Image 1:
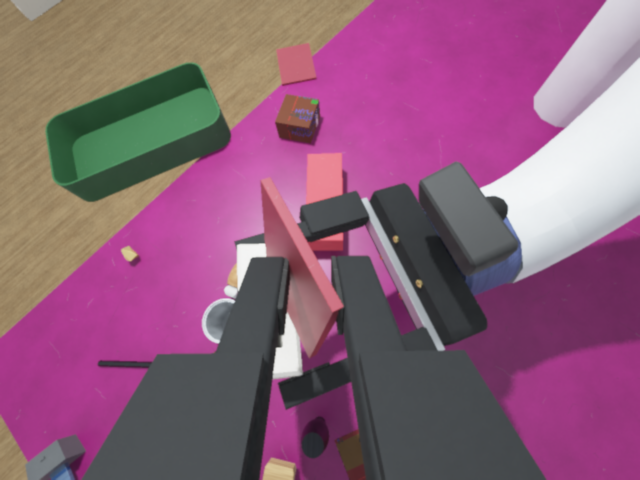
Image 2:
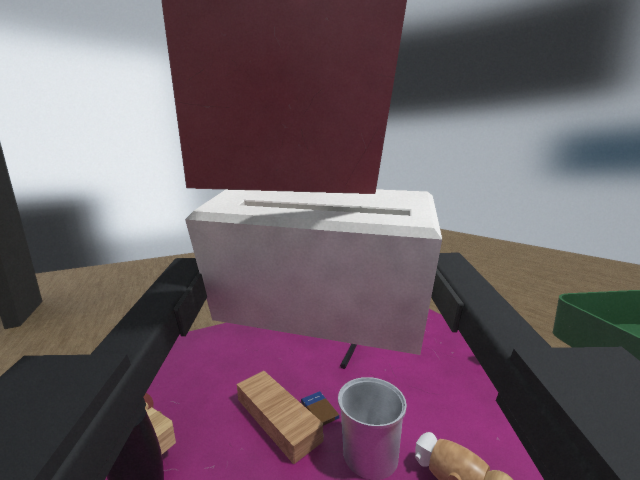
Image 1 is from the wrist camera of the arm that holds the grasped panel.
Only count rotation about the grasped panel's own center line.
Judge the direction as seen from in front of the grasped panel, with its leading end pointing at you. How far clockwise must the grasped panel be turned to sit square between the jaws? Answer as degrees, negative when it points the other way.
-26.4
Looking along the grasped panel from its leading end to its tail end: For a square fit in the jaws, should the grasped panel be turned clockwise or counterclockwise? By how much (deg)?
26.4° counterclockwise
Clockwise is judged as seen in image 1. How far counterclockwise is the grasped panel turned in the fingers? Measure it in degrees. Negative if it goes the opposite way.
+26.4
